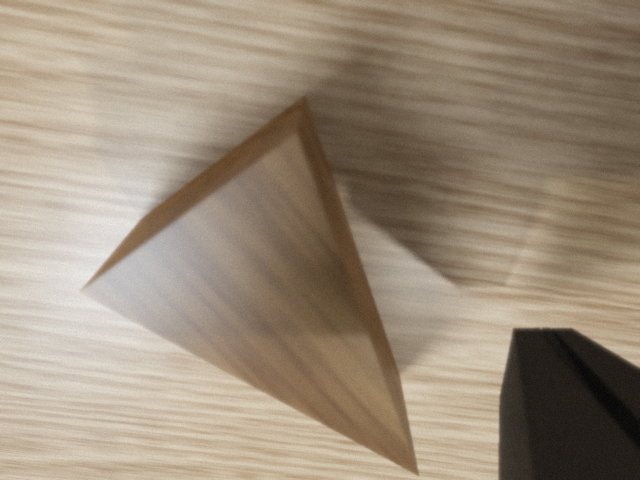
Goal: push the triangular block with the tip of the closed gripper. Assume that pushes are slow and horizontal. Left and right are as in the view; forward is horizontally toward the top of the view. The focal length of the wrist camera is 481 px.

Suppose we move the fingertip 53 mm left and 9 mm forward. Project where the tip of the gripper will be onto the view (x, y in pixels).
(261, 320)

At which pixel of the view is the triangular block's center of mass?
(282, 277)

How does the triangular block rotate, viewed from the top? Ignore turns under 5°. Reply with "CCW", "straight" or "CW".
CW

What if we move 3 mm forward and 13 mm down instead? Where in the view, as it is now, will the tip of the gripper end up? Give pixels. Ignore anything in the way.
(512, 312)
